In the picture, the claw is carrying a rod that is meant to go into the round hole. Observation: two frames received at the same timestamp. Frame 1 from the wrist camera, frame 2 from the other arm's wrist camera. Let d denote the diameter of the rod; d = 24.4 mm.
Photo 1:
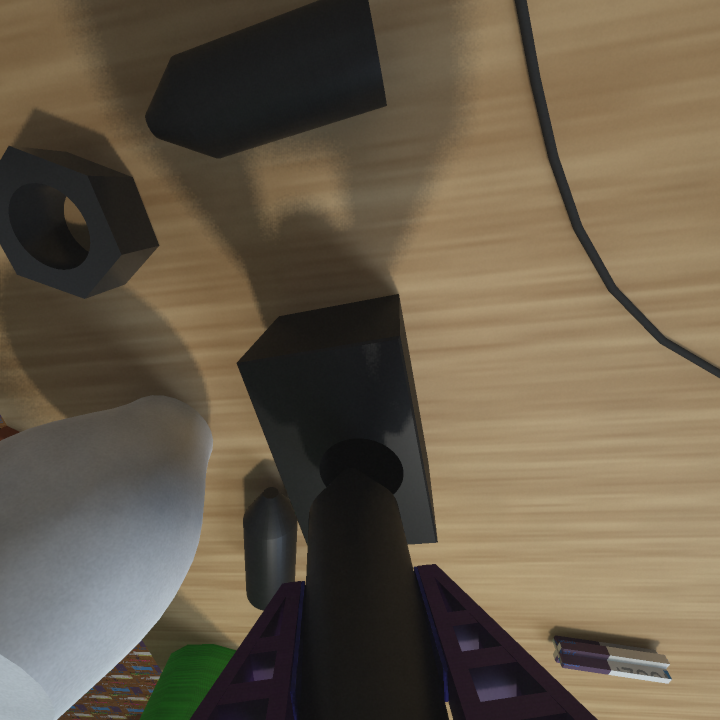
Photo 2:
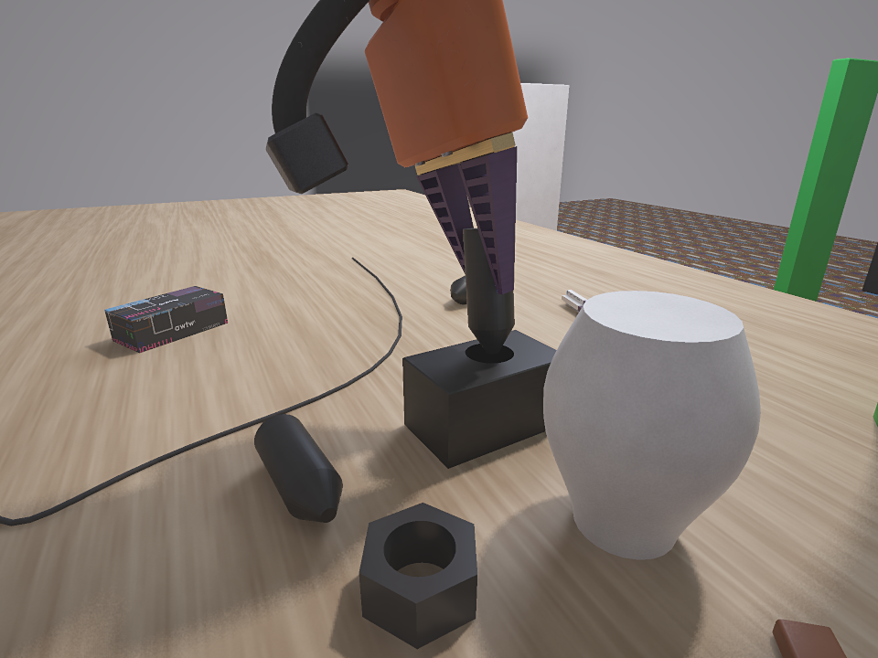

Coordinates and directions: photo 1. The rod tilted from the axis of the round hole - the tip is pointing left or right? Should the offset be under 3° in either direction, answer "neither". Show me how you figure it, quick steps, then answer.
Tip at [350, 476]
50 mm back along its center line: [368, 667]
If it were straight, that would be at [320, 668]
The difference has a component of 47.8 px right
At about 5.43 px/mm, that's 47.8 / 5.43 = 8.8 mm
Its tail end leans asin(8.8 / 50) = 10° that way, so its tip points left
So: Left

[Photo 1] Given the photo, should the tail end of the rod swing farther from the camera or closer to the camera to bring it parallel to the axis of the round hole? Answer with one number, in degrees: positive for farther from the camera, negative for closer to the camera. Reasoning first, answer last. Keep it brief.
If it were straight, the rod would be seen about 43° from end-on
It's seen about 42° from end-on
Its tail end leans 43 - 42 = 1° closer to the camera, so its tip points farther from the camera
So: 1
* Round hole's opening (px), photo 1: [361, 472]
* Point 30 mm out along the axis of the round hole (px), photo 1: [350, 561]
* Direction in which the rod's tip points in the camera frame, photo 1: [-0.09, -0.42, 0.90]
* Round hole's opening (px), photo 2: [489, 352]
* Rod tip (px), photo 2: [492, 352]
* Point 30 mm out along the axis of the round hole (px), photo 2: [491, 299]
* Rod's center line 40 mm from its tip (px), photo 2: [489, 277]
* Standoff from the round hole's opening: 1.6 mm
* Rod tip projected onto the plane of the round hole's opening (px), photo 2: [492, 355]
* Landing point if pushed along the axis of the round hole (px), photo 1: [351, 472]

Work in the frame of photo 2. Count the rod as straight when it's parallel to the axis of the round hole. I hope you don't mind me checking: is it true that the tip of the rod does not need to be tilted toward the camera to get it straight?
Yes

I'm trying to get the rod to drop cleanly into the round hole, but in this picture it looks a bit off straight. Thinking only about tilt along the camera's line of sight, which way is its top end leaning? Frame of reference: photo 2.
Away from the camera
